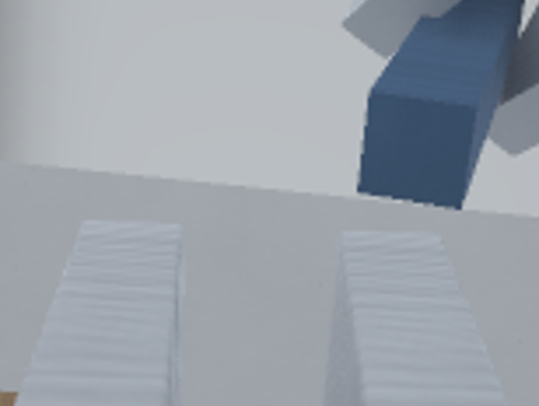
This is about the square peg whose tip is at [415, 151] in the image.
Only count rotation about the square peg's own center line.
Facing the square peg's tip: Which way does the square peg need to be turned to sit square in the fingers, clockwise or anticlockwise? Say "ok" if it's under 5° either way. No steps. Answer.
Clockwise
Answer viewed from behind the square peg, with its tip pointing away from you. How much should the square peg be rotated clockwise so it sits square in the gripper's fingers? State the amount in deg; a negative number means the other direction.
-32
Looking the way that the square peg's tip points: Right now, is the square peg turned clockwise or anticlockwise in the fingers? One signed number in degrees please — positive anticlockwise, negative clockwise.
-32
